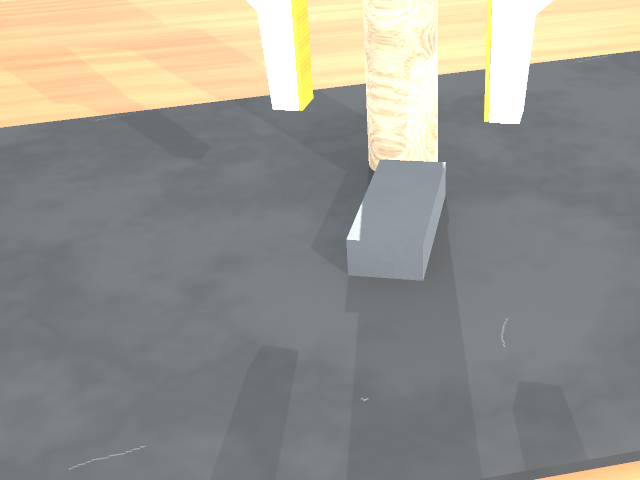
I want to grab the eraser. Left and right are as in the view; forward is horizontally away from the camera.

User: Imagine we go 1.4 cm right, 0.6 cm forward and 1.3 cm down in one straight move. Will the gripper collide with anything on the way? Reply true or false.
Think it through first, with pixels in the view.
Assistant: Path of the gripper's tip: [395, 109] to [444, 141]
Height above the table: 4.0 cm to 2.7 cm
Nothing is in the way.
Answer: false
